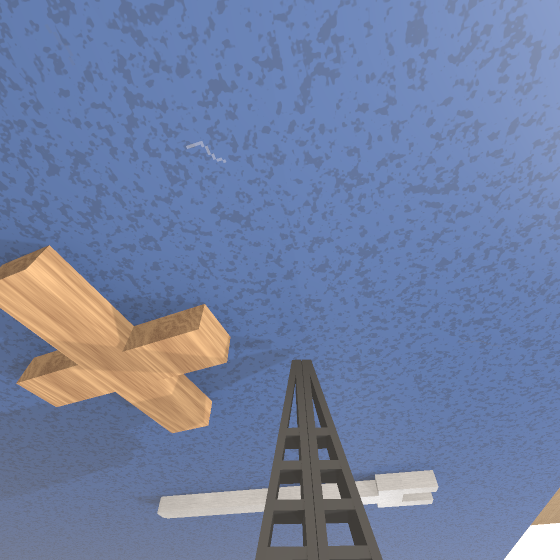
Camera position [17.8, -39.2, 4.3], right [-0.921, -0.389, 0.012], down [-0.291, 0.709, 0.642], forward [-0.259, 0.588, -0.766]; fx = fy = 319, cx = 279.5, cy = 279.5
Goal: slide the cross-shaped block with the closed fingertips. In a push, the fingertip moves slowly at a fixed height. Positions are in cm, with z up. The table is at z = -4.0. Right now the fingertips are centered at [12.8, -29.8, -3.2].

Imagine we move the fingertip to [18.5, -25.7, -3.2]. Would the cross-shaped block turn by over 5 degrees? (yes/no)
yes

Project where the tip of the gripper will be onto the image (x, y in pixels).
[138, 387]
